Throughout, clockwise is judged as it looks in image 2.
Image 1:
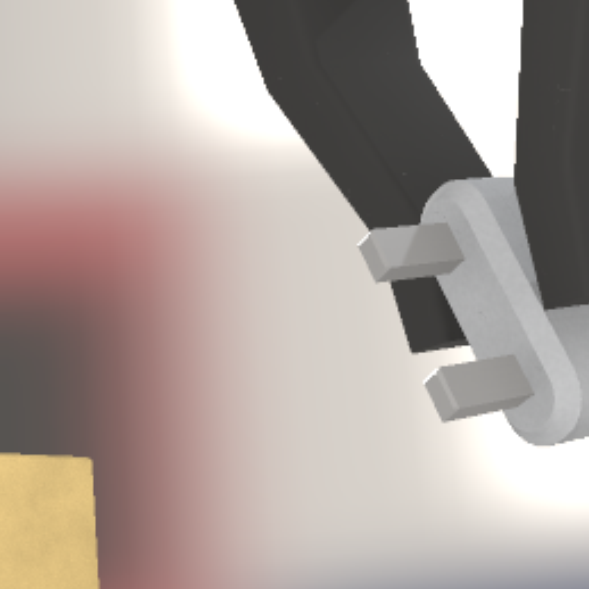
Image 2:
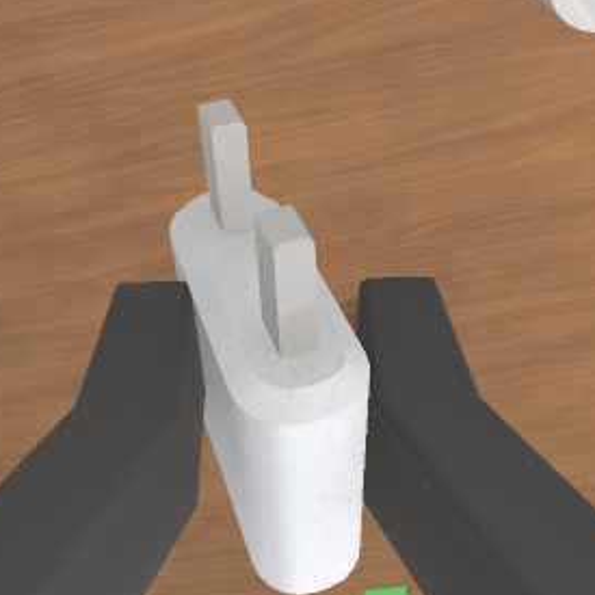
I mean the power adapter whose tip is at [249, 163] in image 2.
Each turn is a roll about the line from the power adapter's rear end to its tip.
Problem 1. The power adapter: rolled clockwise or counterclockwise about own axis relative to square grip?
Counterclockwise
